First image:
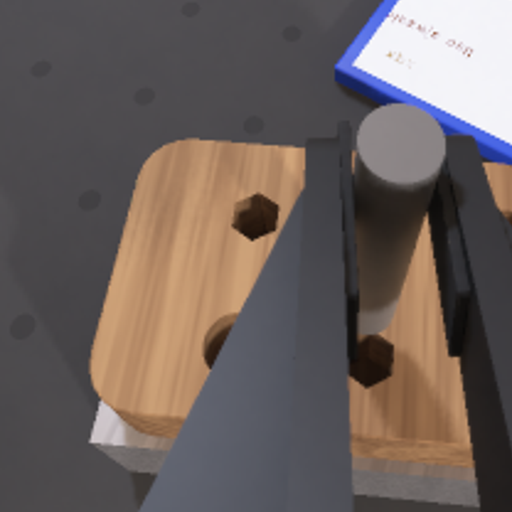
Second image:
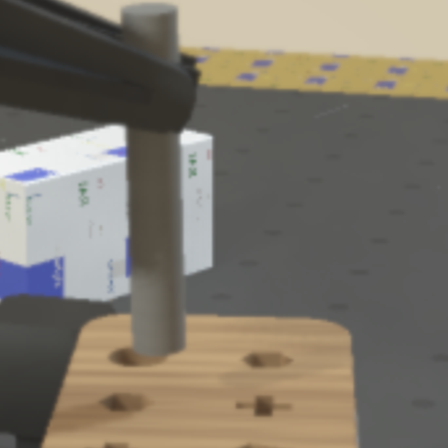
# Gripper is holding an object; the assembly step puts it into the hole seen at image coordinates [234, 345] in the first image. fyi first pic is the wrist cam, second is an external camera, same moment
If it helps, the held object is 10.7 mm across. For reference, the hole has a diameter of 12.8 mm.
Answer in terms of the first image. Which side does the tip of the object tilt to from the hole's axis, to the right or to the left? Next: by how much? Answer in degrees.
Left, 1 deg
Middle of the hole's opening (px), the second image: [137, 356]
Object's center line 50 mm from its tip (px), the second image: [151, 99]
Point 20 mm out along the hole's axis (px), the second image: [137, 266]
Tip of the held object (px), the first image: [367, 305]
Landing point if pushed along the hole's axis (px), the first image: [365, 324]
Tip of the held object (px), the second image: [159, 346]
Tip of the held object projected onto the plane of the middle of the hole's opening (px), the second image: [159, 401]

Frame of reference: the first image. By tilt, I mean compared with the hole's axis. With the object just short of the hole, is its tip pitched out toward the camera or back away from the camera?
Back away from the camera

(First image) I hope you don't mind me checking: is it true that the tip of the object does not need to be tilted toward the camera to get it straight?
No
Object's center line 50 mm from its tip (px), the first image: [389, 200]
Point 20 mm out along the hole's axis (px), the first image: [223, 314]

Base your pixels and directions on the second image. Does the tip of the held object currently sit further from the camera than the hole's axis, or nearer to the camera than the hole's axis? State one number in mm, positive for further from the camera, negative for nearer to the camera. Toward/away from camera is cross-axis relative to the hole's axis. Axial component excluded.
-26

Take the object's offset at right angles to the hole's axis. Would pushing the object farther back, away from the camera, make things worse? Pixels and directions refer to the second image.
No
